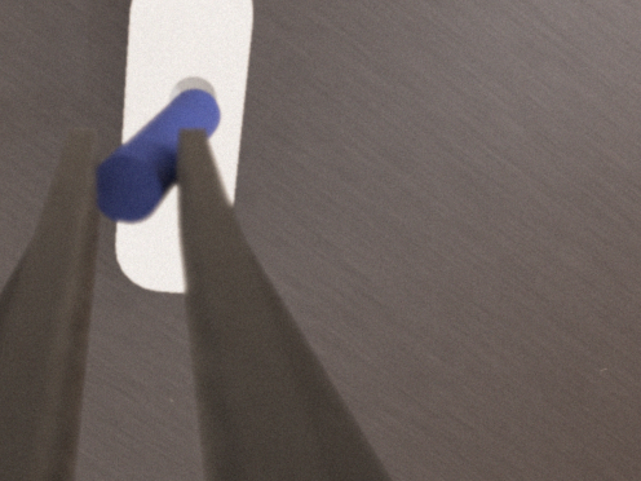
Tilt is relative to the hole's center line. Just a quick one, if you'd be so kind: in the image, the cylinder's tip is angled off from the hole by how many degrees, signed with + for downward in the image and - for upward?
-5°

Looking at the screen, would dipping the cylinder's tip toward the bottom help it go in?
Yes

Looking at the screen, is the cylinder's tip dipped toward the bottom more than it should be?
No

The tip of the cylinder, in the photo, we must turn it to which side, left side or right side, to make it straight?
left

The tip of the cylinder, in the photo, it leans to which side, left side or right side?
right

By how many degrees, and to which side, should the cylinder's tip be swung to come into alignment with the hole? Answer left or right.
15 degrees, left
